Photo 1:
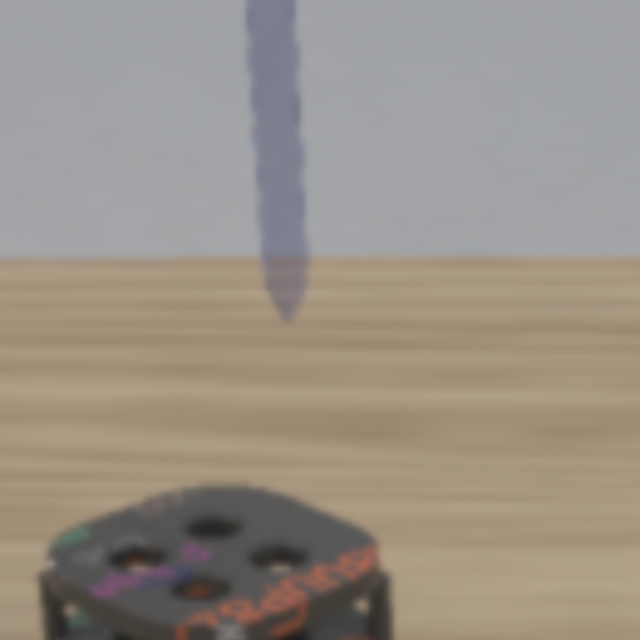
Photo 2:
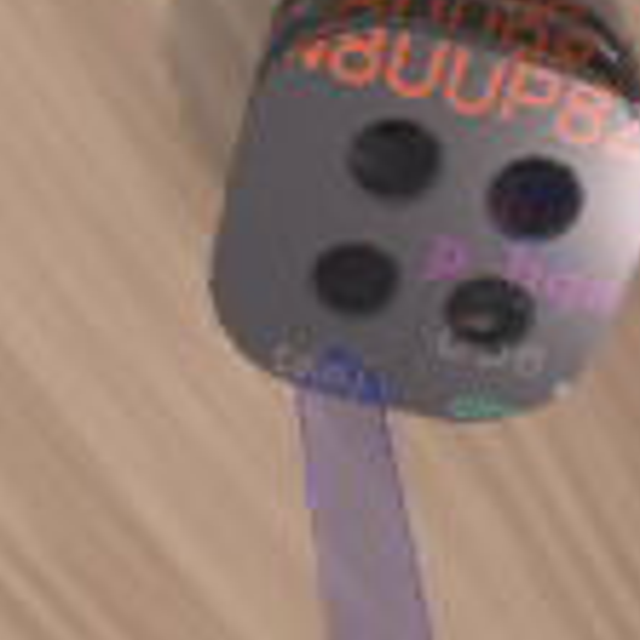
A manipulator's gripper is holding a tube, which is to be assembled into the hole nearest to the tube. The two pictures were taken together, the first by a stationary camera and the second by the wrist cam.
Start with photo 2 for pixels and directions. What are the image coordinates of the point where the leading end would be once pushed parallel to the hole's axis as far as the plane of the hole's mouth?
(347, 161)
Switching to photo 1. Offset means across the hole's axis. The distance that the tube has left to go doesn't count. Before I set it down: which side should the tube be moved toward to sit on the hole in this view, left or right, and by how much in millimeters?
Left, 3.5 millimeters
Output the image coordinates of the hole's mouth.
(278, 554)
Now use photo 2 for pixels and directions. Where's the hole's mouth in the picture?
(394, 162)
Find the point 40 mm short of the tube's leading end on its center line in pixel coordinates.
(376, 619)
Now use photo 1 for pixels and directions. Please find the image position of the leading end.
(288, 319)
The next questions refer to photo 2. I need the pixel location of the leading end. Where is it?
(332, 356)
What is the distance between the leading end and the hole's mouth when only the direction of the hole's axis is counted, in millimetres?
43.8 mm
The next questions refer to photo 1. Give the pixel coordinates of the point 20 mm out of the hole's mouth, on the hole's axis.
(274, 454)
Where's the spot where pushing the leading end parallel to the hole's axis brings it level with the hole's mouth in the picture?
(296, 543)
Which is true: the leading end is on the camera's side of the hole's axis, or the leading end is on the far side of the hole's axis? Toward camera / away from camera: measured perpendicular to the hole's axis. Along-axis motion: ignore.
Far side
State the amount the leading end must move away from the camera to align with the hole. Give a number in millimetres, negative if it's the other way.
-4.9
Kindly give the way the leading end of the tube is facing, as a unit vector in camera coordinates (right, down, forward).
[0.03, 0.77, 0.64]
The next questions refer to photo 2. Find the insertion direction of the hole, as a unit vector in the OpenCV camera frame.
[-0.04, -0.59, 0.81]
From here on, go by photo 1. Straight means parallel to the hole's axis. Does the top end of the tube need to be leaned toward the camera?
No
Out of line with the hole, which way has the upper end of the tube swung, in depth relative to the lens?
Toward the lens
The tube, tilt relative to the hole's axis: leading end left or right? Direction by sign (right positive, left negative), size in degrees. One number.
+1.1
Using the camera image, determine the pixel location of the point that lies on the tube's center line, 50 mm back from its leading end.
(272, 46)
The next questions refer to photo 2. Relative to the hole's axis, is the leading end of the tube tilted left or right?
Left
